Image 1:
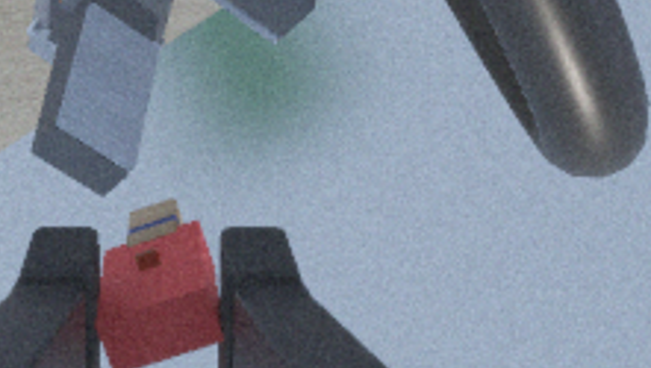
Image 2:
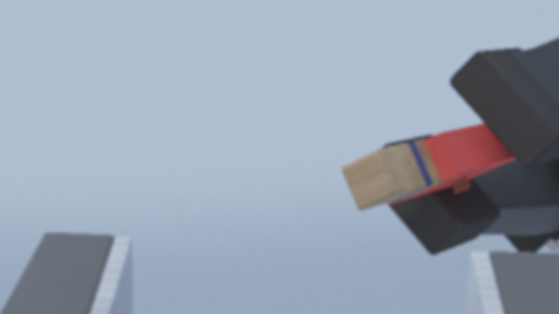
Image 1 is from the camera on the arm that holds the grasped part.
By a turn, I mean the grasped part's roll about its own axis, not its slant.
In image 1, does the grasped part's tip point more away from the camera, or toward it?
Away
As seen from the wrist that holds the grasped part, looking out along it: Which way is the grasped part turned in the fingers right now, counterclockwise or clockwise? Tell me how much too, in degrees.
Counterclockwise, 19 deg
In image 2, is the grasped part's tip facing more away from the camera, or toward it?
Toward
